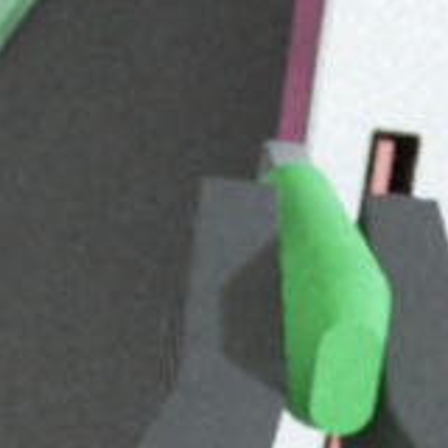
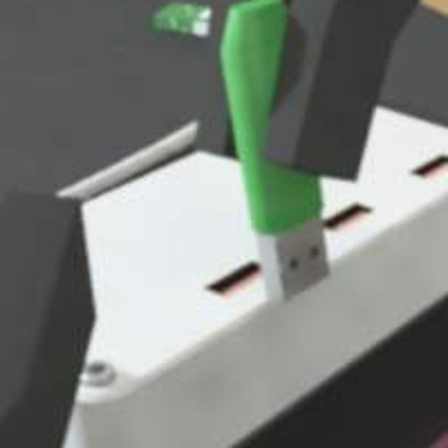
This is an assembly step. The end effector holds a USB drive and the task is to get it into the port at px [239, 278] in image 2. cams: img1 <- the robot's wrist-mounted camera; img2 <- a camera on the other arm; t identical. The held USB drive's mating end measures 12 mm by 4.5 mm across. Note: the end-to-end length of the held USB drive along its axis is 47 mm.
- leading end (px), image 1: (276, 197)
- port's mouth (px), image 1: (387, 189)
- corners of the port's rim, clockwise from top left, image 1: (373, 129), (420, 135), (401, 248), (355, 242)
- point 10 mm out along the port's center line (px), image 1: (390, 215)
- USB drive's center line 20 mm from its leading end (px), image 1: (300, 258)
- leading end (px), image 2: (298, 287)
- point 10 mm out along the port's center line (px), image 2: (236, 226)
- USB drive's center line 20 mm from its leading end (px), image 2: (281, 173)
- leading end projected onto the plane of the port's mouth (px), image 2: (298, 295)
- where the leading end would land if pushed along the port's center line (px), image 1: (277, 193)

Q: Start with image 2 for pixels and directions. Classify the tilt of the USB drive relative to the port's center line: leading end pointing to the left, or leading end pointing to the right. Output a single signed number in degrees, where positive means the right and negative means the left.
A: +6.5

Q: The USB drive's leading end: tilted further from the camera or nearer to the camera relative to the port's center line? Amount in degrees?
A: 6.8 degrees nearer

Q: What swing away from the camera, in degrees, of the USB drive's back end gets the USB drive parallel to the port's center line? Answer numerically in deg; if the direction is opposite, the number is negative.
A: -6.8

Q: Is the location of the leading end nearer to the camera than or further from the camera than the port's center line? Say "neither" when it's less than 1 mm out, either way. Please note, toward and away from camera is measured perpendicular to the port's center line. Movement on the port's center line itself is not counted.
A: nearer

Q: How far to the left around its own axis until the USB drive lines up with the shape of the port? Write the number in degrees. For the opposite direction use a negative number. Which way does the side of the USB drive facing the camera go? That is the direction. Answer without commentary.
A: -0.1

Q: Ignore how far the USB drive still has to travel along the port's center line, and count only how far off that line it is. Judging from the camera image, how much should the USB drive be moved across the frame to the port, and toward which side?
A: 10 mm toward the left

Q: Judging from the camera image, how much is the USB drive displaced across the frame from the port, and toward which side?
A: 10 mm toward the right

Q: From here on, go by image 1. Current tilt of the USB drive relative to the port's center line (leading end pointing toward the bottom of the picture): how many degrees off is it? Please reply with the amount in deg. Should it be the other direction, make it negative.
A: -1.7

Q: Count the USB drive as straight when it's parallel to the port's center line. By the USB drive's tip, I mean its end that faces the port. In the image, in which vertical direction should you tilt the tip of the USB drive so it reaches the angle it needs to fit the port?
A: Down
